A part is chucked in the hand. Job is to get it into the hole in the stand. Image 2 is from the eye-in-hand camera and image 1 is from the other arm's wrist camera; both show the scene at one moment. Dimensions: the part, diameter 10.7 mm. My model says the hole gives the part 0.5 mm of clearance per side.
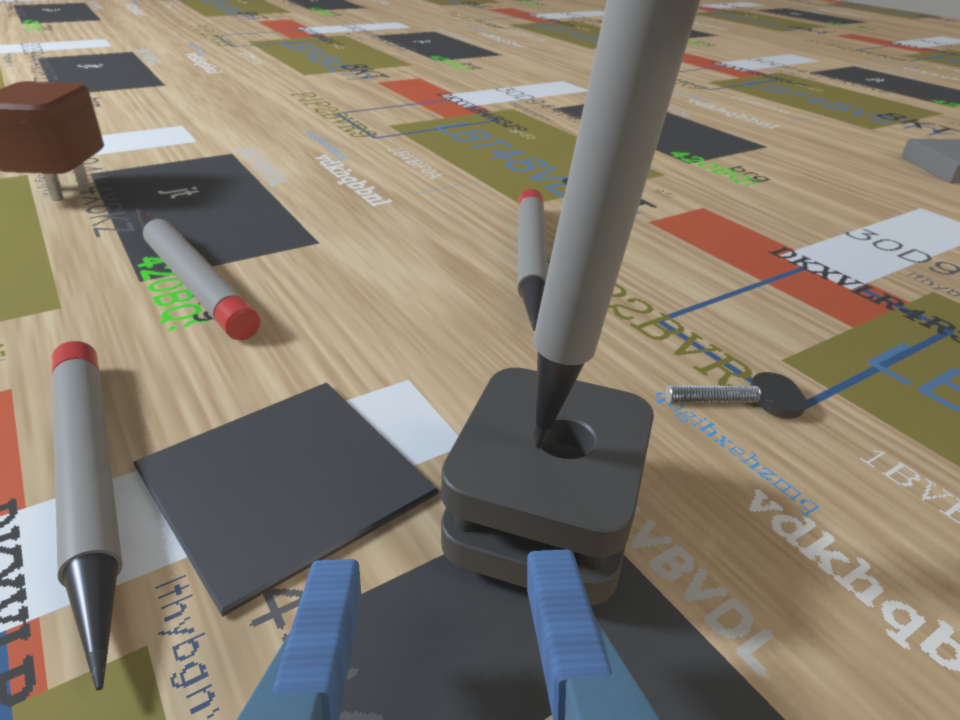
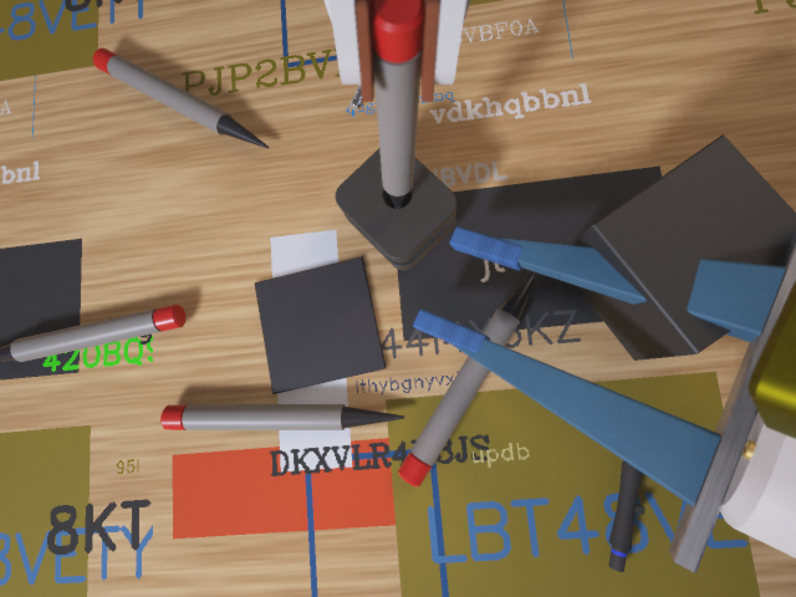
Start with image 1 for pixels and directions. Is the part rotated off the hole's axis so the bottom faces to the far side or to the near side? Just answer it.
Far side
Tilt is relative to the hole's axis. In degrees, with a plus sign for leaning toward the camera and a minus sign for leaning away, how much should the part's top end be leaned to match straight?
-4°
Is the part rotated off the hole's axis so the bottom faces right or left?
Left
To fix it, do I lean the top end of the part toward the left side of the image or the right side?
Left side
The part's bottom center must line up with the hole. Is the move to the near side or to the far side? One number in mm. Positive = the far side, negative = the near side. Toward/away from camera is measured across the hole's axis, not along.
4.1
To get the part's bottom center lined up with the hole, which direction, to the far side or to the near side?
Far side
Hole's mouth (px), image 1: (565, 437)
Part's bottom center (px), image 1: (538, 446)
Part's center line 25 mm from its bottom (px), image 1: (563, 347)
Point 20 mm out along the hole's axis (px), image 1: (577, 354)
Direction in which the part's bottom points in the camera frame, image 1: [-0.12, 0.76, 0.64]
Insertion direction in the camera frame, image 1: [-0.04, 0.82, 0.58]
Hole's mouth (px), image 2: (397, 193)
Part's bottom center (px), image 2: (397, 209)
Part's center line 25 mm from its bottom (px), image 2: (397, 182)
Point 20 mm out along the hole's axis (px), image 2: (391, 173)
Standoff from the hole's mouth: 0.2 mm
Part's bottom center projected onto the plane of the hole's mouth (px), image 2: (397, 209)
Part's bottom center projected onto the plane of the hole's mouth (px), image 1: (538, 447)
